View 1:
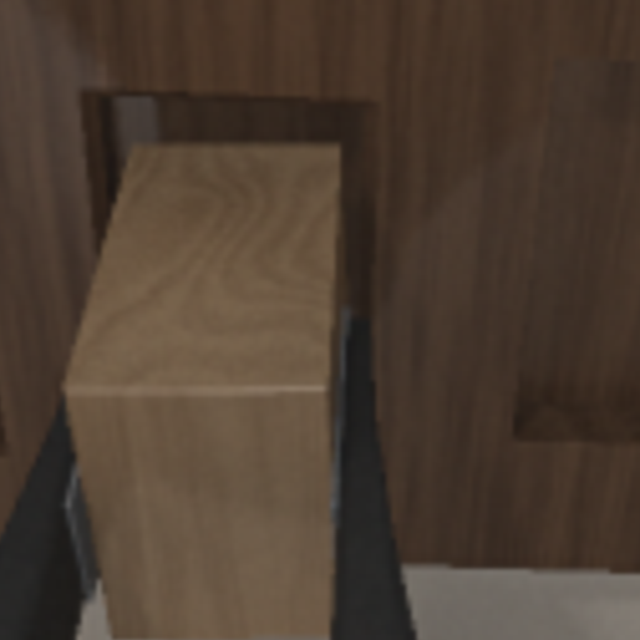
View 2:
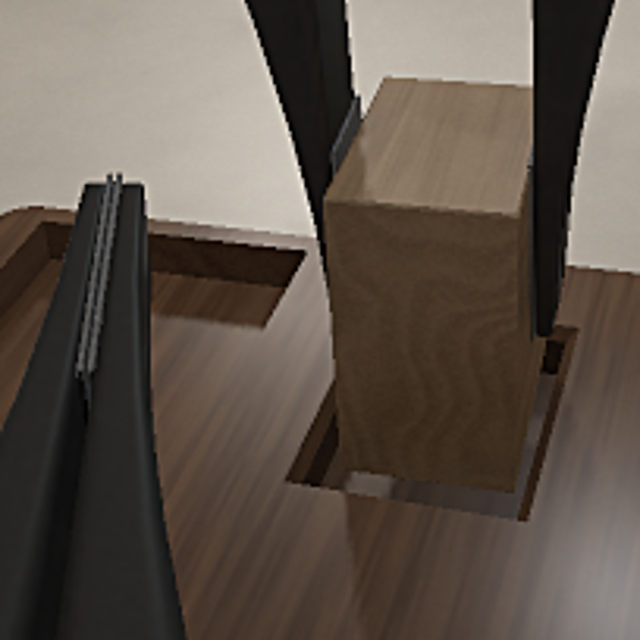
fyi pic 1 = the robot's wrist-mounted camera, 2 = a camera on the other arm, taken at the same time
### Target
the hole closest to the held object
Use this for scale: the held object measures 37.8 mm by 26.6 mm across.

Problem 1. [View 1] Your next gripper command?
Turn the held object 3° clockwise, as seen from its back end. Then guide it straight in.
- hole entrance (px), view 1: (235, 256)
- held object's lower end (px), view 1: (247, 265)
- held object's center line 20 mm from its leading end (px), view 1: (235, 356)
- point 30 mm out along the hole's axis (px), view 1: (210, 398)
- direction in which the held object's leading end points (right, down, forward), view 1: [-0.02, -0.61, 0.79]
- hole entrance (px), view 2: (440, 400)
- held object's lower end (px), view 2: (448, 404)
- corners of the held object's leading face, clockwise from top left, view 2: (393, 327), (546, 344), (514, 495), (341, 471)
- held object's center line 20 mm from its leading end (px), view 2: (447, 304)
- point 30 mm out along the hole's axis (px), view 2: (435, 247)
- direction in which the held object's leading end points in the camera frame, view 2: [0.06, 0.85, 0.52]
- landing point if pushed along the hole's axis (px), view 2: (448, 406)
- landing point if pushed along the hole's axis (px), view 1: (248, 263)

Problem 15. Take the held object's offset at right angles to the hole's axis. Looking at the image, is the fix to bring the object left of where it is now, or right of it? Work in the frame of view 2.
The fix is to bring it left.
